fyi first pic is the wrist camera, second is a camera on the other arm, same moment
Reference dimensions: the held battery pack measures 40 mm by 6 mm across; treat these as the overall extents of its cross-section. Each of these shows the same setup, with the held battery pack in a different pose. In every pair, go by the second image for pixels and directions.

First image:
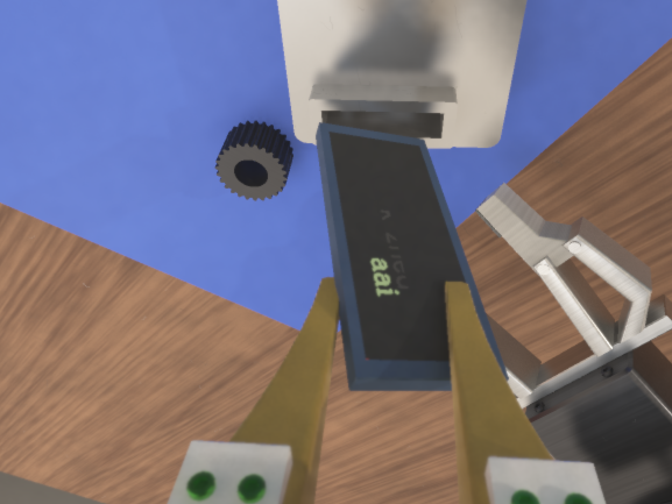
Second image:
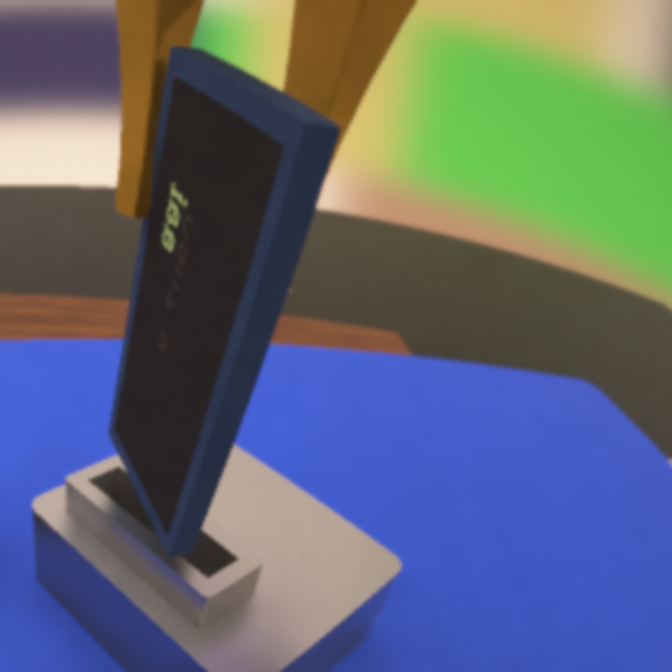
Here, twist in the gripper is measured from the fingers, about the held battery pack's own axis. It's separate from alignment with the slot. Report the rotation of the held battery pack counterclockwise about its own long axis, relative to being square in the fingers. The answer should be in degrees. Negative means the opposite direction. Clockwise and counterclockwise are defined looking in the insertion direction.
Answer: -18
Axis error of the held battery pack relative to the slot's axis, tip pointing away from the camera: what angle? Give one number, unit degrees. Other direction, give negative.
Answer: 11
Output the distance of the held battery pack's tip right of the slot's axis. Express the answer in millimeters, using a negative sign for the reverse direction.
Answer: -3.6

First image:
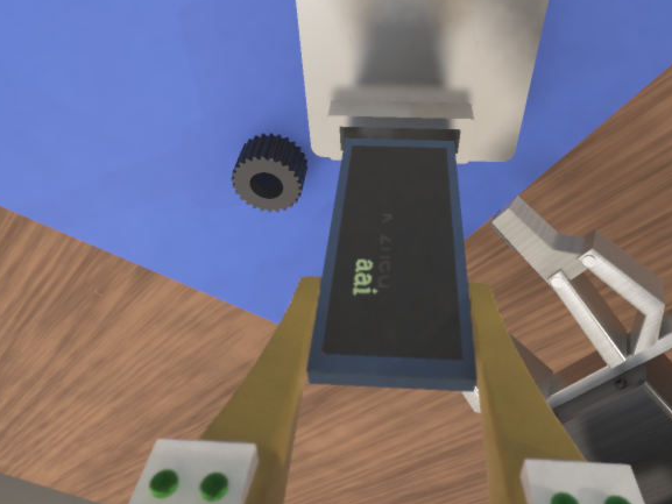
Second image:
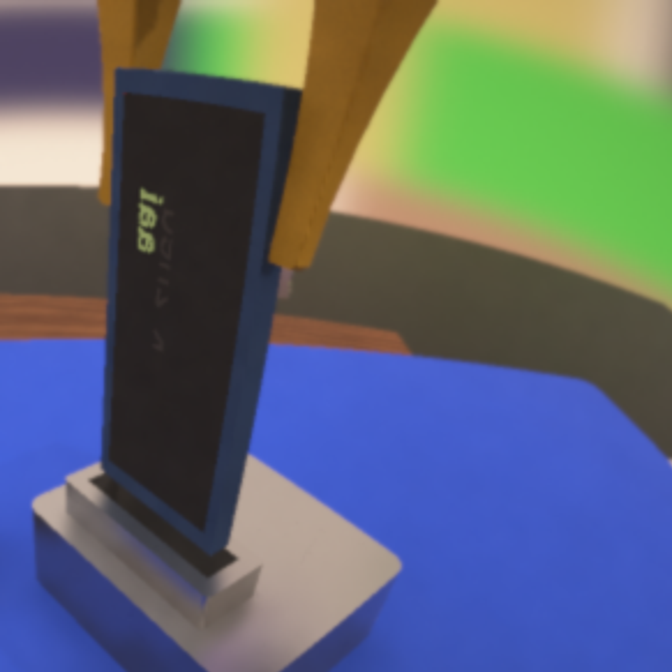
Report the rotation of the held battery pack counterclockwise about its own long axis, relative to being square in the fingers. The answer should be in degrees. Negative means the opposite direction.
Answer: 0
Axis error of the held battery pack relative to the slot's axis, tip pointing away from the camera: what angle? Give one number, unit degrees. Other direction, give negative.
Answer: 0
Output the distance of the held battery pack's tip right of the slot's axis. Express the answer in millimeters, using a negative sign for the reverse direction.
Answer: 0.0

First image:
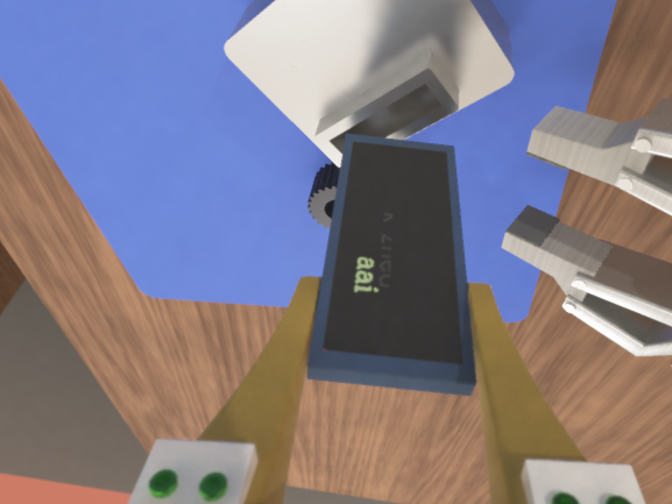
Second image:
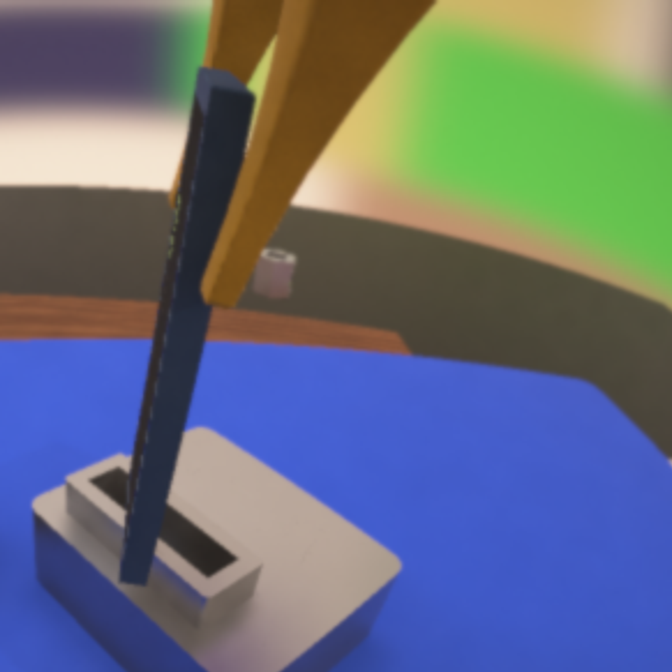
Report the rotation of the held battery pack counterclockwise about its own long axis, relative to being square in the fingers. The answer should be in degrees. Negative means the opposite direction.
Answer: -6
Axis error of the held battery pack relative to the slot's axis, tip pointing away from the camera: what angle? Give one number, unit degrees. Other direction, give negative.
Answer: 3
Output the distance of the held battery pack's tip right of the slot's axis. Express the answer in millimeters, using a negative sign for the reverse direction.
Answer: -5.2

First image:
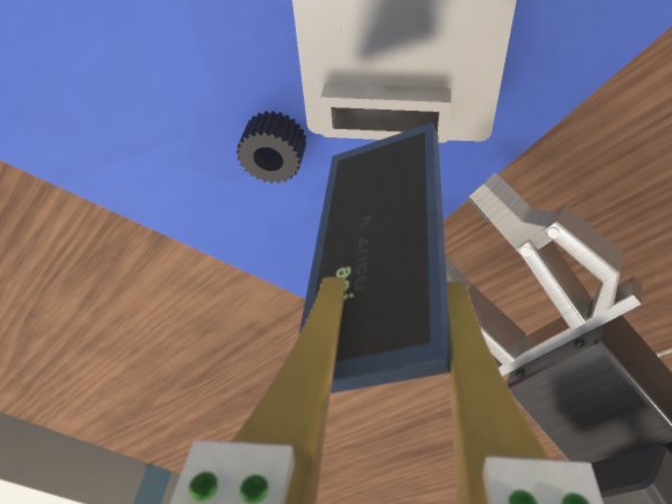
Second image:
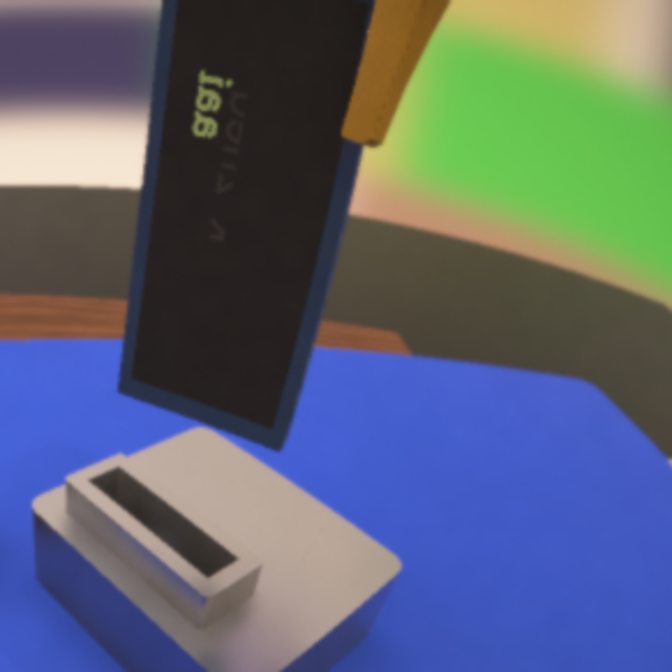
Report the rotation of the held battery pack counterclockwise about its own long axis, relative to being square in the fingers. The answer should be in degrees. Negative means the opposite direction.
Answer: 23
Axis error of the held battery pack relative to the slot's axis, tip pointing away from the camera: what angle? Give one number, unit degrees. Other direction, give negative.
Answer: -1
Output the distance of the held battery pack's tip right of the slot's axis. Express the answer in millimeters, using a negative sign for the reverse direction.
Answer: 6.6

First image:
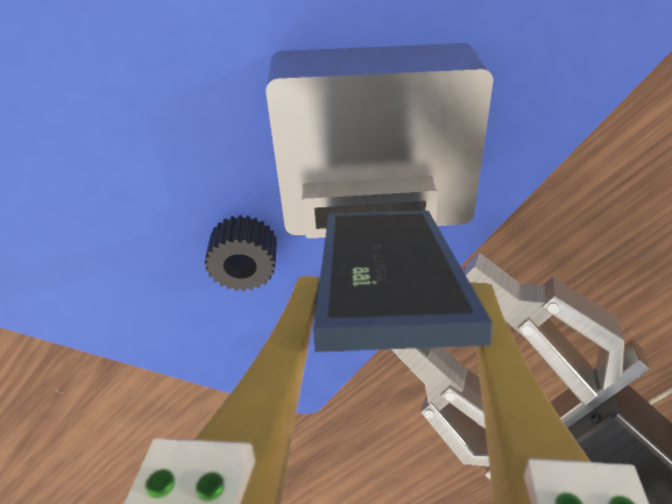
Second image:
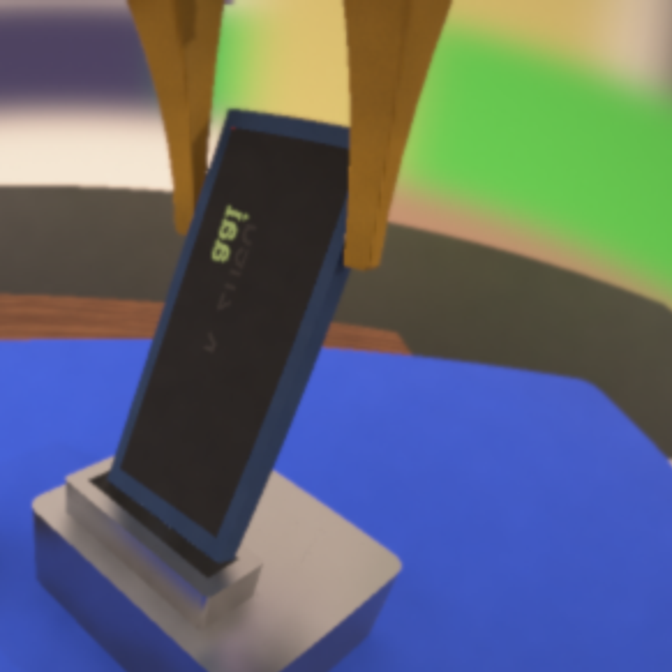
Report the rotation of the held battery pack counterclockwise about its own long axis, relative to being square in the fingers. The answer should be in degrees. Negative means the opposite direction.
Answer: 2
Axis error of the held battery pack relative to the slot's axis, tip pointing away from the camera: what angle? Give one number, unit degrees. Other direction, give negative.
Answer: -17
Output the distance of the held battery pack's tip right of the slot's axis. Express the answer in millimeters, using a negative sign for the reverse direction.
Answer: 1.8
